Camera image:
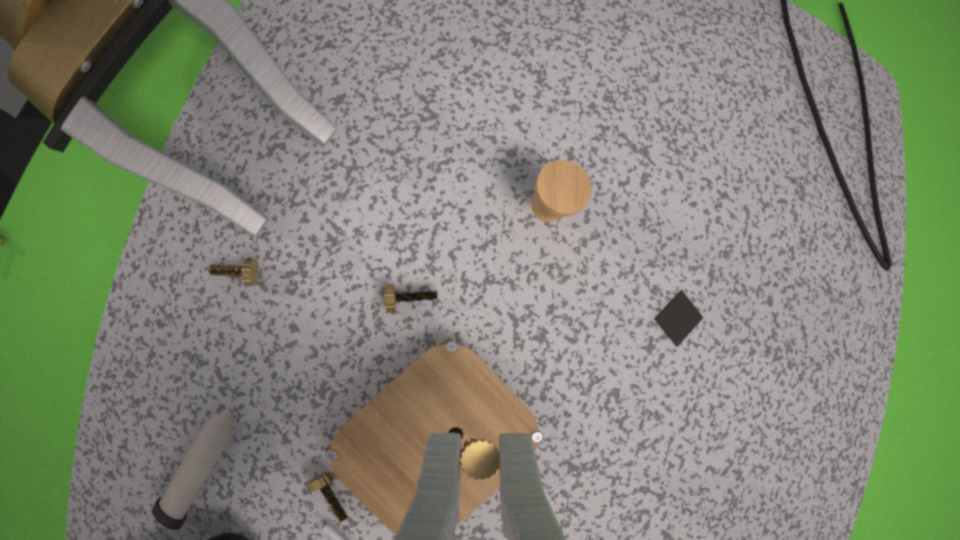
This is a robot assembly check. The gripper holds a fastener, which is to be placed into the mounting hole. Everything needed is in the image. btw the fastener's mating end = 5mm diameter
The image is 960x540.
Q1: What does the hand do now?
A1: Tilt the fastener's rear end 3° left, pivoting on its tip. Move the fastener 3 mm left and 3 mm toward the bottom of the picture. Then slide it straight in.

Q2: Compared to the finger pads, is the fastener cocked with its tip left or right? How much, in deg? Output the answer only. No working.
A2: 9° left
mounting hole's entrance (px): (455, 434)
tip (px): (470, 445)
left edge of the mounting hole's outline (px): (447, 434)
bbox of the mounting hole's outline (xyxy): [447, 426, 463, 442]
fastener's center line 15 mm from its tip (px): (477, 455)
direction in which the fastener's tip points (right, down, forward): [-0.16, 0.14, 0.98]

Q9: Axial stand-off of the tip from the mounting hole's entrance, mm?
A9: Can't tell exactly from nearly end-on: roughly 16 to 37 mm. A look from the side would settle it.
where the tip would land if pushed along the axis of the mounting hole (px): (464, 428)
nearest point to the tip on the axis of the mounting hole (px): (460, 452)
